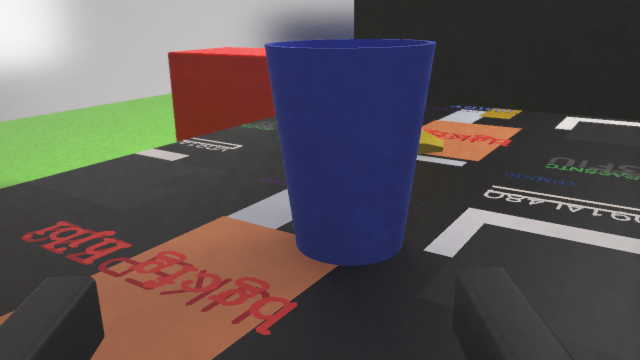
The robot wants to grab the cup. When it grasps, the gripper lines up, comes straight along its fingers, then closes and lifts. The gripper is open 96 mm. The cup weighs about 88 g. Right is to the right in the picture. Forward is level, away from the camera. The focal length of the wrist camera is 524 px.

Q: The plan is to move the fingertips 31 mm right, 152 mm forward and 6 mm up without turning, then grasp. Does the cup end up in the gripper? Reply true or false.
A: true
